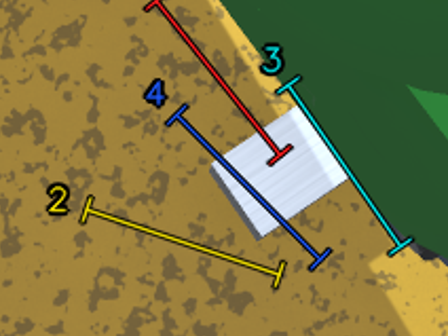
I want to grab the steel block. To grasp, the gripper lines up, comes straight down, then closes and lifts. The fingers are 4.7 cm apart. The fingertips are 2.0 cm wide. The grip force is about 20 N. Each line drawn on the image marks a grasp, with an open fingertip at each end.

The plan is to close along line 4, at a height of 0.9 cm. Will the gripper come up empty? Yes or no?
No
